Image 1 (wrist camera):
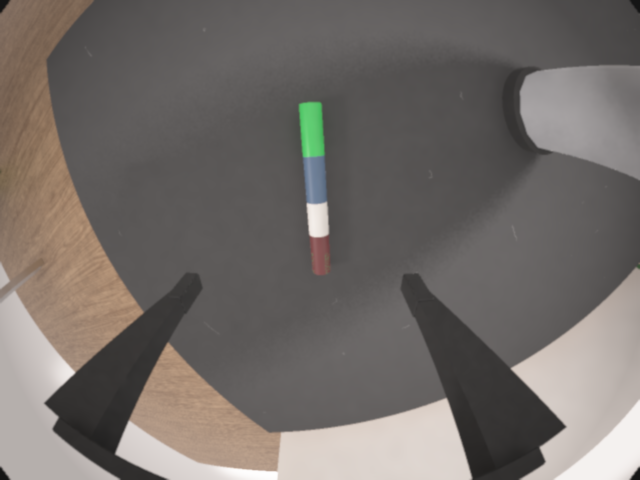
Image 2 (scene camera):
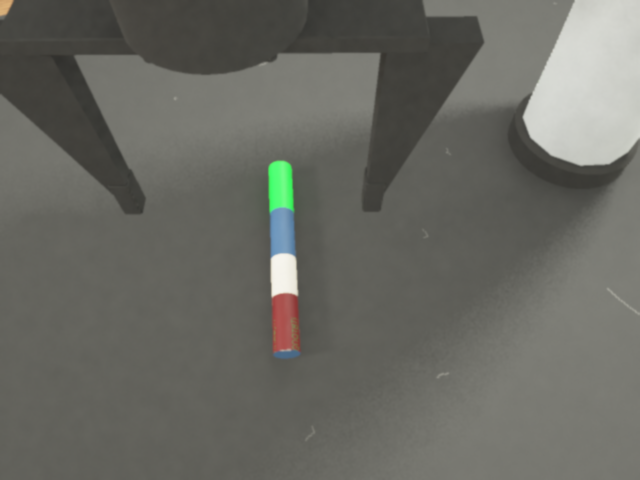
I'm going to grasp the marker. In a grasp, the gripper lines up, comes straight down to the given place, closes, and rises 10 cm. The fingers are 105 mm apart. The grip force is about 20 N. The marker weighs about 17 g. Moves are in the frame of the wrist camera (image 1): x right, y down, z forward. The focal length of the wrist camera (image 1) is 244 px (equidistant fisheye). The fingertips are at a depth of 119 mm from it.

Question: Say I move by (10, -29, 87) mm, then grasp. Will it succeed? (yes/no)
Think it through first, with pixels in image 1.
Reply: Open fingertips: (258, 232) and (380, 231)
Their height above the table: 5 mm
Way in: clear.
The fingers overlap it by 11 mm from their tips.
Width at the pads: 15 mm
Once gripped, the pads press on it head-on.
Weight: about 17 g
Center of mass: (316, 193), 34 mm horizontally from the middle of where it's gripped
The pads can hold that.
Answer: yes

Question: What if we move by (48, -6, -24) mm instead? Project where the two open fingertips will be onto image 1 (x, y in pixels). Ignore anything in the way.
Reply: (281, 279) and (503, 271)

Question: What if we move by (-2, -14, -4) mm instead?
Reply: (193, 254) and (401, 254)
